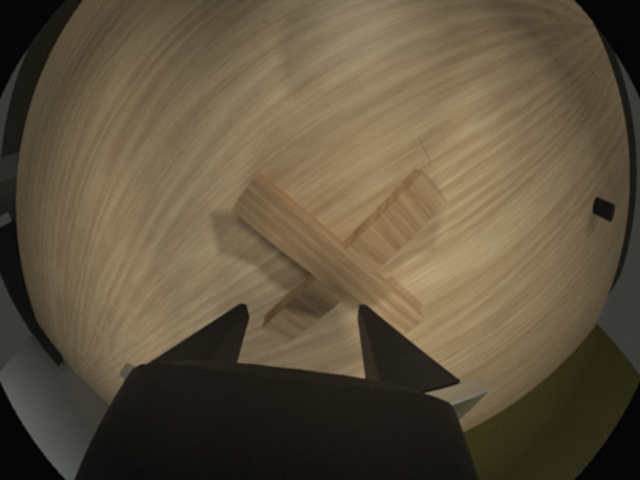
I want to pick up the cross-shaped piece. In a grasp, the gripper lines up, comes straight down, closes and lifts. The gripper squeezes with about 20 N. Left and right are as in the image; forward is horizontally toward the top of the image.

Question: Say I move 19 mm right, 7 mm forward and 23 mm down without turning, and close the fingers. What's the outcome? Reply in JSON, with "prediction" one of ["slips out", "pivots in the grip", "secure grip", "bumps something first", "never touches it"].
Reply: {"prediction": "secure grip"}

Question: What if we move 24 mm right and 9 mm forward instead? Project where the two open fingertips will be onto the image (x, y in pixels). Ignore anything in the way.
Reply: (298, 297) and (412, 293)

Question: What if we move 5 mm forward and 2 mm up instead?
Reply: (244, 304) and (359, 305)

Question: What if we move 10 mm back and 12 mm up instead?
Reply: (245, 344) and (358, 346)

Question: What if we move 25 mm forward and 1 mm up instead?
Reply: (236, 264) and (364, 263)
